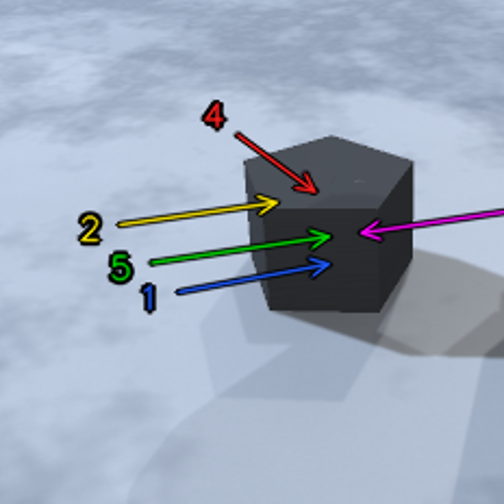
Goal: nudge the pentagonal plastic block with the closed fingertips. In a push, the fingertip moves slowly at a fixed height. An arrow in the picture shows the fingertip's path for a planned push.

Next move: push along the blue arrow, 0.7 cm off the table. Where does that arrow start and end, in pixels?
From (178, 292) to (328, 264)

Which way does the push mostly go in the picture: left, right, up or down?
right

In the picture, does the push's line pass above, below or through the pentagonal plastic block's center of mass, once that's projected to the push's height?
Below it

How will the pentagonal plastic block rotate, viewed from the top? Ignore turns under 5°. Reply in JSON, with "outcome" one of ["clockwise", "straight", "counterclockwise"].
{"outcome": "counterclockwise"}
